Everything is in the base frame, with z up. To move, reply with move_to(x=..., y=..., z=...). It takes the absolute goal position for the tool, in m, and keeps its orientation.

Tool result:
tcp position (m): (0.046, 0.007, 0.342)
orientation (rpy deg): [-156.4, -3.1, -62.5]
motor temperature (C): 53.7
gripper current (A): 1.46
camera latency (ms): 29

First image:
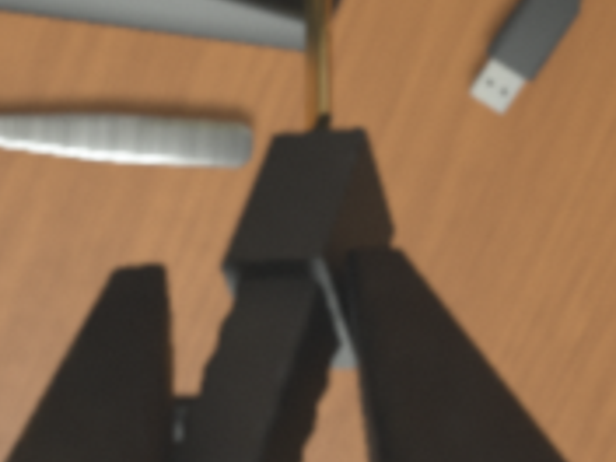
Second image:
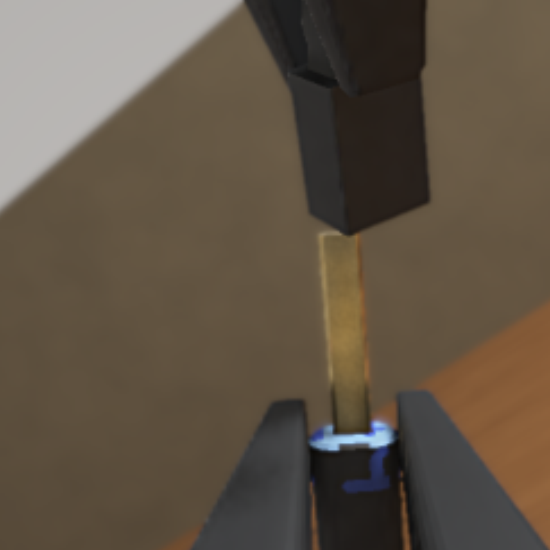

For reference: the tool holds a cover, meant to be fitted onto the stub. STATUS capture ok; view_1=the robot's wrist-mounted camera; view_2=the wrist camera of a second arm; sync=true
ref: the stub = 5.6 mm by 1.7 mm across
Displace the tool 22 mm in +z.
move_to(x=0.046, y=0.007, z=0.364)
